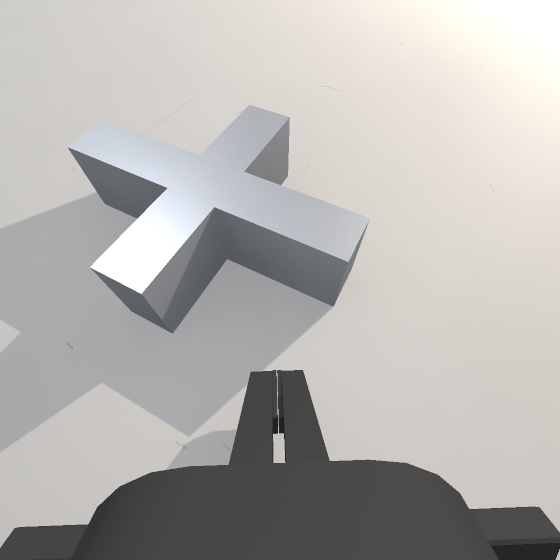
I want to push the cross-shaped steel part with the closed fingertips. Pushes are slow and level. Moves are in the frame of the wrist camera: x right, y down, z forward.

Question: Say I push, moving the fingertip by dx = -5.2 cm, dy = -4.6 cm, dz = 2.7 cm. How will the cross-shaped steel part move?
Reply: It slides, and turns clockwise by about 30° (seen from above).
